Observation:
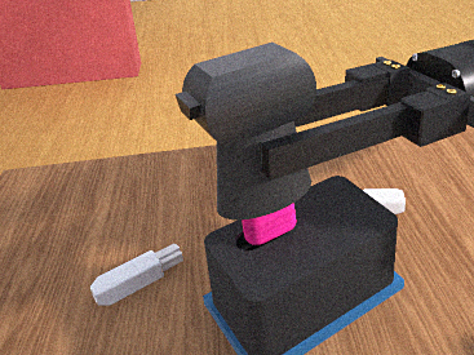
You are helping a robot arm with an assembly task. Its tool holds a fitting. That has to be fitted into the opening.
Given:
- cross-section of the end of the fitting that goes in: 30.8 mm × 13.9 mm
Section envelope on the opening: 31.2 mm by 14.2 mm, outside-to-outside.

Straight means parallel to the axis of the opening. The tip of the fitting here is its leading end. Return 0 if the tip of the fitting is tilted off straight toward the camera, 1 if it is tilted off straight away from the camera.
0
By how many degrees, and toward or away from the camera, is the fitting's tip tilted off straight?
3 degrees, toward the camera.
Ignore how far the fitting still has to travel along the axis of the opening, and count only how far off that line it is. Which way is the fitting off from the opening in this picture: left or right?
right
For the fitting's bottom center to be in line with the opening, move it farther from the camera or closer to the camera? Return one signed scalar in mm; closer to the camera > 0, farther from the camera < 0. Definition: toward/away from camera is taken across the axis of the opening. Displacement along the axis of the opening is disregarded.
0.0
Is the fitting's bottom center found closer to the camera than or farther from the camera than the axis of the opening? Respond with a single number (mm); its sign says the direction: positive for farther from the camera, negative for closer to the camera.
0.0
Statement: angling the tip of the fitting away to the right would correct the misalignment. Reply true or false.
false
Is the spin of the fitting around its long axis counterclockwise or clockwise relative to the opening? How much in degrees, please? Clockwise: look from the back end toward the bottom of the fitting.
clockwise, 3°
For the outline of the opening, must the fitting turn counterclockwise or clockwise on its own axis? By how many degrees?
counterclockwise, 3°
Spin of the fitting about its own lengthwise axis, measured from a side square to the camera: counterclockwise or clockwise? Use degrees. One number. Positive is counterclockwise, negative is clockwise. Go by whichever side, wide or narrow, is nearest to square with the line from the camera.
+23
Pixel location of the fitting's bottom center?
(271, 230)
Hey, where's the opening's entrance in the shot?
(262, 233)
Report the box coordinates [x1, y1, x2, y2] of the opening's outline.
[236, 219, 287, 249]
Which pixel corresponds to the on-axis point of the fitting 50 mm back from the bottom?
(259, 153)
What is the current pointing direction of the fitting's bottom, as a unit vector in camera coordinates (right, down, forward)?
[0.10, 0.91, 0.40]
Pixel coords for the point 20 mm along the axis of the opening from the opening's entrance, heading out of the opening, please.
(259, 205)
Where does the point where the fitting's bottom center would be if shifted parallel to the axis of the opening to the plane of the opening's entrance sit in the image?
(271, 232)
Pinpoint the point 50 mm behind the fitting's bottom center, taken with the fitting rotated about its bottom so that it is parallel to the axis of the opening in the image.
(266, 155)
